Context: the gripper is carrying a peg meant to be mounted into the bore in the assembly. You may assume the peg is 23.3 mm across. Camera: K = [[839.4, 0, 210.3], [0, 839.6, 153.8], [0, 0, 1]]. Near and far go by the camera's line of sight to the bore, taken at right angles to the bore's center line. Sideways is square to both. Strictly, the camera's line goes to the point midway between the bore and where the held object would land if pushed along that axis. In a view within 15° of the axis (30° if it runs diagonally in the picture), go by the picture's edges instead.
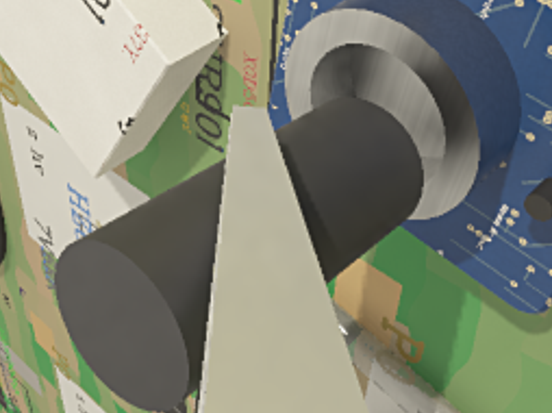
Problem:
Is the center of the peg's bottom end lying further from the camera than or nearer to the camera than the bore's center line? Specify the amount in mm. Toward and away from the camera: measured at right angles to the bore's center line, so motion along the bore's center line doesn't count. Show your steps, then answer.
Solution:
Tip at [359, 164], bore at [373, 118]
Gap along the axis ≈ 9.0 mm
Pushed straight in, it lands at [391, 139]
Its miss has a component of 1.0 px nearer to the camera
Scale that way ≈ 4.09 px/mm
Offset = 1.0 / 4.09 = 0.2 mm
Answer: Nearer, 0.2 mm

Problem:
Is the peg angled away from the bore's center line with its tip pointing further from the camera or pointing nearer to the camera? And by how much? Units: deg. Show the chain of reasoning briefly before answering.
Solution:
If it were straight, the peg would be seen about 49° from end-on
It's seen about 40° from end-on
Its back end leans 49 - 40 = 9° nearer to the camera, so its tip points further from the camera
Answer: Further, 9°

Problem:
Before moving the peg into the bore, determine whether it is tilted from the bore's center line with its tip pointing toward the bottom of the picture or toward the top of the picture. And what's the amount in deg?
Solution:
Down, 3°
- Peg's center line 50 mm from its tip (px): [143, 310]
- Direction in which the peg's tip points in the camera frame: [0.66, -0.35, 0.67]
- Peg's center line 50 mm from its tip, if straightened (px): [130, 343]
